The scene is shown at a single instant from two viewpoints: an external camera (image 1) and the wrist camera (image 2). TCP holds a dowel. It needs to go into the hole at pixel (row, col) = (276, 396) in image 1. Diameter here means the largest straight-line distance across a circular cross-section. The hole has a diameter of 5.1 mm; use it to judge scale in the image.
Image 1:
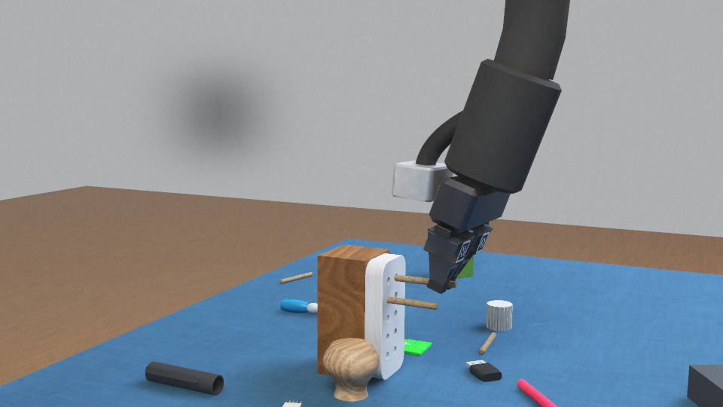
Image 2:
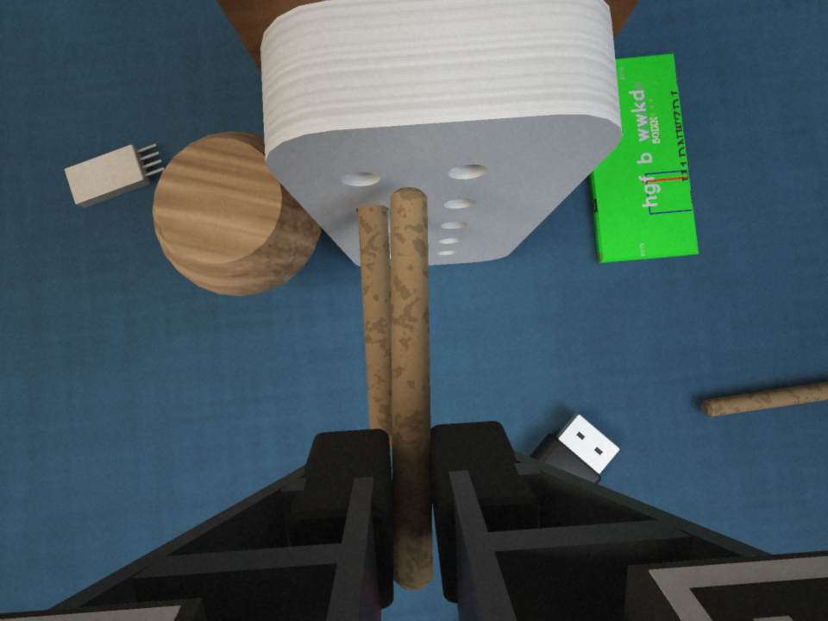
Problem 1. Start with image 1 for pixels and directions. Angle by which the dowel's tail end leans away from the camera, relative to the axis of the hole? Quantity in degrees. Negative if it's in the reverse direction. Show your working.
Tip at (395, 277)
30 mm back along its center line: (433, 282)
If it were straight, that would be at (434, 282)
The difference has a component of 0.8 px nearer to the camera
At about 0.49 px/mm, that's 0.8 / 0.49 = 1.6 mm
Its tail end leans asin(1.6 / 30) = 3° that way, so its tip points further from the camera
Answer: -3
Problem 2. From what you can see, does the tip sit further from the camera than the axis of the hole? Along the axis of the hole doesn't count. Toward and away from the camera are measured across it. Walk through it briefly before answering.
Image 1: tip at (395, 277), hole at (396, 276)
Image 2: tip at (408, 191), hole at (467, 172)
Let g be the gap along the axis, d the offset away from image 1's camera, and s the offset downward in image 1
s ≈ 1.0 mm
In image 1 it looks -0.8 mm out along the axis: 0.92 g + 0.38 d = -0.8
In image 2 it looks -7.5 mm across the axis (right is positive): 0.93 d - 0.38 s = -7.5
Solving: g = 2.3 mm, d = -7.7 mm
Answer: No
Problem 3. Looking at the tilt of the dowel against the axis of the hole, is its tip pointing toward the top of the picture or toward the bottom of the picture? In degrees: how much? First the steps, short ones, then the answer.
Tip at (395, 277)
30 mm back along its center line: (433, 282)
If it were straight, that would be at (434, 282)
The difference has a component of 0.5 px toward the top of the picture
At about 1.43 px/mm, that's 0.5 / 1.43 = 0.3 mm
Its tail end leans asin(0.3 / 30) = 1° that way, so its tip points toward the bottom of the picture
Answer: 1 degree down
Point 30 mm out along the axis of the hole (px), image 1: (434, 281)
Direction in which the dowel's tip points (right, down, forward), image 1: [-0.88, -0.06, 0.48]
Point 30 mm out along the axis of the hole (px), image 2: (484, 406)
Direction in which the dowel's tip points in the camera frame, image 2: [-0.01, -1.00, 0.09]
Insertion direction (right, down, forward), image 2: [-0.06, -1.00, 0.06]
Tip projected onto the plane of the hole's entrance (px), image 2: (407, 173)
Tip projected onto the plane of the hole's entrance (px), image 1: (392, 277)
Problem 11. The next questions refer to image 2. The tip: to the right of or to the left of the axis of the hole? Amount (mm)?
7.7 mm left
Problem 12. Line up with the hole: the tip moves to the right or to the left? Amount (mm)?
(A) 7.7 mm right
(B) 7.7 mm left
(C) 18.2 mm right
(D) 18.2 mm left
A
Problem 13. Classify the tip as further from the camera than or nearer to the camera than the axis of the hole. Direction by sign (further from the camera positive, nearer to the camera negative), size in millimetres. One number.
-1.5
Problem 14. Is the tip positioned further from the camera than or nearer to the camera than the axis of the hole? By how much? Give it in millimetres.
1.5 mm nearer
